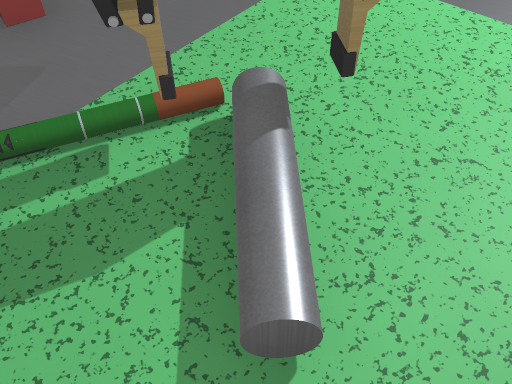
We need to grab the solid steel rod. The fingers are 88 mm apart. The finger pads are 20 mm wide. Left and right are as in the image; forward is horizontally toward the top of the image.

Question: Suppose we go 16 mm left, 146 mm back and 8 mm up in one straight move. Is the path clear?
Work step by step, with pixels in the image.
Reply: Path of the gripper's tip: [256, 75] to [210, 308]
Height above the table: 32 mm to 40 mm
Nothing is in the way.
Answer: Yes.
